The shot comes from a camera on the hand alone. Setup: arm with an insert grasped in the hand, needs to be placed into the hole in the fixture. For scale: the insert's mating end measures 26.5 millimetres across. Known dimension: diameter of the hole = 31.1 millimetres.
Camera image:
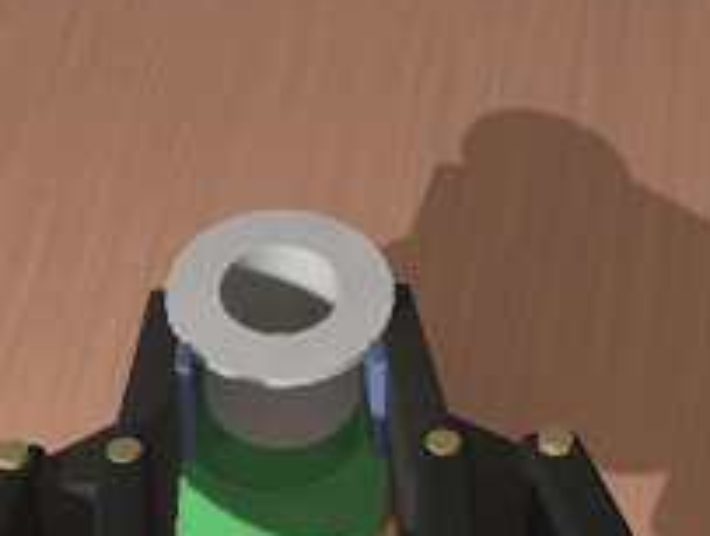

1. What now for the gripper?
Shift the insert 1.8 mm to the left. Then guide it straight in.
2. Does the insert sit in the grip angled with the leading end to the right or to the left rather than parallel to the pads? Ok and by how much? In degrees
0 deg
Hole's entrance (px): (272, 406)
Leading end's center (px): (282, 385)
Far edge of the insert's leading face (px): (280, 327)
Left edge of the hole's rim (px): (183, 408)
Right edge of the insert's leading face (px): (359, 383)
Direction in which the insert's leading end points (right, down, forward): [0.00, 0.67, 0.74]
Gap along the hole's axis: 5.6 mm
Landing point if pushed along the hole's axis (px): (282, 405)
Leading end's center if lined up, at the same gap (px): (271, 386)
